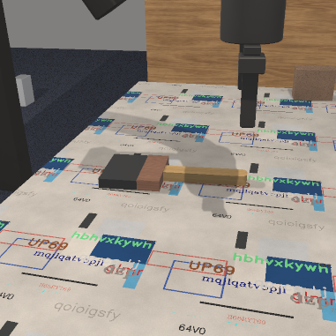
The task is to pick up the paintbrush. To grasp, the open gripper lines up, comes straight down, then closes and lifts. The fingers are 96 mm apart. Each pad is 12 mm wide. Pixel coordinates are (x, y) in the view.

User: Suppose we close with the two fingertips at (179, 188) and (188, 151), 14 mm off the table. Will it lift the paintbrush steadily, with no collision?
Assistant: No.
